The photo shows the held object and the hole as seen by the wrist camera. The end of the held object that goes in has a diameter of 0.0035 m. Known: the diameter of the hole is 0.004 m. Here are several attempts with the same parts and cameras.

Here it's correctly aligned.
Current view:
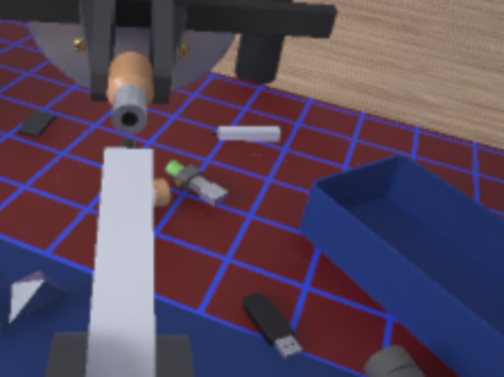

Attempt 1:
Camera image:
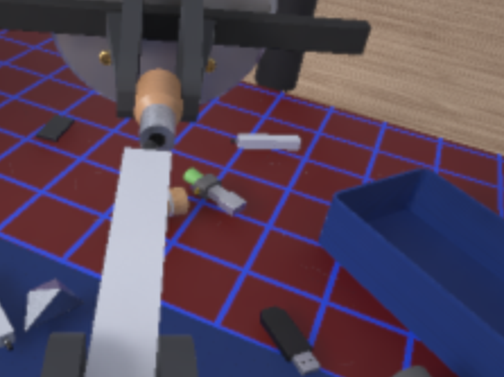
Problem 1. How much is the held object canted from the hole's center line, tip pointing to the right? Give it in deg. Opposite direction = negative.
3

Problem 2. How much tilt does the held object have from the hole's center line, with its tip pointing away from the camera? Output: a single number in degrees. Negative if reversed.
0

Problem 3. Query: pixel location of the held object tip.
(149, 146)

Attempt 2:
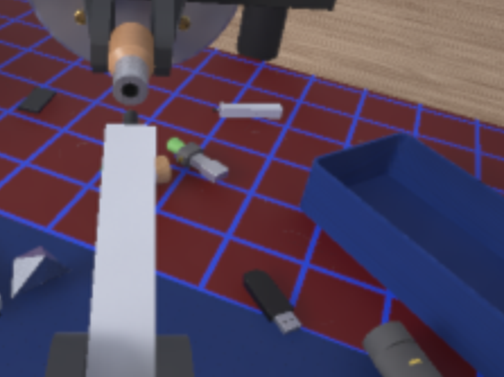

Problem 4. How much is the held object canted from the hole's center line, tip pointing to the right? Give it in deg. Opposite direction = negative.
0

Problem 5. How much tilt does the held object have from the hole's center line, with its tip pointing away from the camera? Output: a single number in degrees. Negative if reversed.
-7

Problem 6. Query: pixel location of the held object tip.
(131, 115)

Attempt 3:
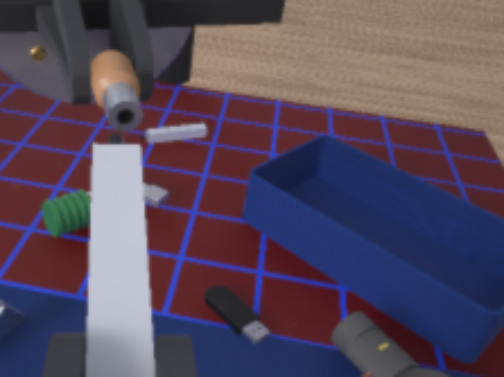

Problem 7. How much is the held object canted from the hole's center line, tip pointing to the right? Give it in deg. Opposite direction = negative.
9

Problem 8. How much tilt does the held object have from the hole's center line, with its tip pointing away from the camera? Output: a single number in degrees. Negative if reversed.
-1

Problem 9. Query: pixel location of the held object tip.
(115, 139)
